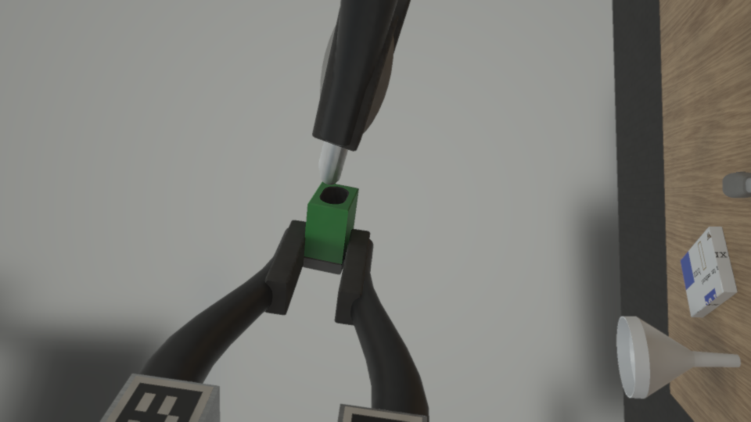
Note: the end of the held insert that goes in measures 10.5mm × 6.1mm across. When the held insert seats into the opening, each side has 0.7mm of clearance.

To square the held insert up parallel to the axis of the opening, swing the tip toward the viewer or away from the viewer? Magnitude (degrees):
Toward, 16°
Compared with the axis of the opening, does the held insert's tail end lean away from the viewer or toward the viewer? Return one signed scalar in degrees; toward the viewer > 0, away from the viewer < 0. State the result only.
16
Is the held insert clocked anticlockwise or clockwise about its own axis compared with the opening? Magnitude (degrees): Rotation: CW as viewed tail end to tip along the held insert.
Anticlockwise, 25°
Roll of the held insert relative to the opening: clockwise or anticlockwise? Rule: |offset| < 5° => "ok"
Anticlockwise
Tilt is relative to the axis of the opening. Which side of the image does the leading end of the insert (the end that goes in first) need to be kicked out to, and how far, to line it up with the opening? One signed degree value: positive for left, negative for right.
-7°
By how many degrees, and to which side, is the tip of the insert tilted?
7° to the left
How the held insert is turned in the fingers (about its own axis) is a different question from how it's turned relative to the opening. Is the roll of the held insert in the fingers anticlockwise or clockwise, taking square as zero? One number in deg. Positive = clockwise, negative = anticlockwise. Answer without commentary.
-25
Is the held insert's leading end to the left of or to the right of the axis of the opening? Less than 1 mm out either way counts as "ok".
Left
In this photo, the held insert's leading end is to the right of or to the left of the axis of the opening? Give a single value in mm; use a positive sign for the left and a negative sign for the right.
2.6
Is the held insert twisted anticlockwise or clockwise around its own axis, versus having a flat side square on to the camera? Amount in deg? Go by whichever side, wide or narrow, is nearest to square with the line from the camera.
Anticlockwise, 18°
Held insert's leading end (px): x=328, y=174
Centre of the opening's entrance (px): x=334, y=194
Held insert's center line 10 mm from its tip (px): x=334, y=149
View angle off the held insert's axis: 49°
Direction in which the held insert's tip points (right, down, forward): [-0.26, 0.68, 0.68]
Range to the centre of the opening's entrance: 15.3 cm
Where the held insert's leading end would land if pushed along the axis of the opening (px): x=326, y=193
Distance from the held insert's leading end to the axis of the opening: 2.6 mm
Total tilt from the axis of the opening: 18°
